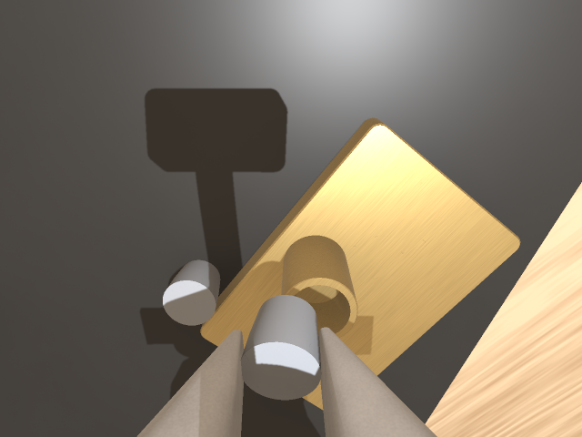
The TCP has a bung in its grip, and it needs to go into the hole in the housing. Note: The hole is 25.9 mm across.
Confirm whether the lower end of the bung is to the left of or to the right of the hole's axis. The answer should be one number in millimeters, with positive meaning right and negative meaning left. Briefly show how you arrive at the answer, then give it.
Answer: Leading end at (287, 318), hole at (319, 312)
Gap along the axis ≈ 10.5 mm
Pushed straight in, it lands at (288, 302)
Its miss has a component of 30.8 px left
Scale that way ≈ 2.44 px/mm
Offset = 30.8 / 2.44 = 12.6 mm
=> -12.6
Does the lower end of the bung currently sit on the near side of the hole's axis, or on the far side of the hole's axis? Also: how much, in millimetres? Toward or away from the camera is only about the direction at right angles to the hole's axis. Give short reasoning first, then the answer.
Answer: Leading end at (287, 318), hole at (319, 312)
Gap along the axis ≈ 10.5 mm
Pushed straight in, it lands at (288, 302)
Its miss has a component of 10.1 px to the near side
Scale that way ≈ 2.06 px/mm
Offset = 10.1 / 2.06 = 4.9 mm
=> near side, 4.9 mm
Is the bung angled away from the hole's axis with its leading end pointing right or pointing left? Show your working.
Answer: Leading end at (287, 318)
20 mm back along its center line: (281, 358)
If it were straight, that would be at (286, 354)
The difference has a component of 4.7 px left
At about 2.94 px/mm, that's 4.7 / 2.94 = 1.6 mm
Its back end leans asin(1.6 / 20) = 5° that way, so its leading end points right
=> right
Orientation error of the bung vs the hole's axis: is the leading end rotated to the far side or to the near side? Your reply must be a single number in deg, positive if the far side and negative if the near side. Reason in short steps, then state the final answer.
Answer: If it were straight, the bung would be seen about 36° from end-on
It's seen about 43° from end-on
Its back end leans 43 - 36 = 7° to the far side, so its leading end points to the near side
=> -7
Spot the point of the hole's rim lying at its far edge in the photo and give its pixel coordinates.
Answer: (319, 337)
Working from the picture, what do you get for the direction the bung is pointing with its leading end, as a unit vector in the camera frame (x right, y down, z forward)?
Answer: [0.09, -0.47, 0.88]
